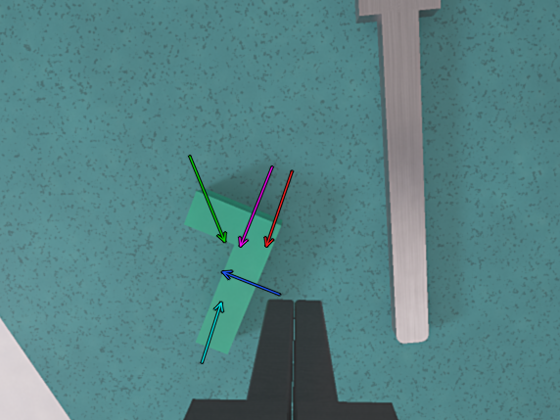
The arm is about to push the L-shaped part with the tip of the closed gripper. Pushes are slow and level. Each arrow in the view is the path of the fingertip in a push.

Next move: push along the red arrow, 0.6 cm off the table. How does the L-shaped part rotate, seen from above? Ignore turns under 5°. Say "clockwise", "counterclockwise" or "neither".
clockwise
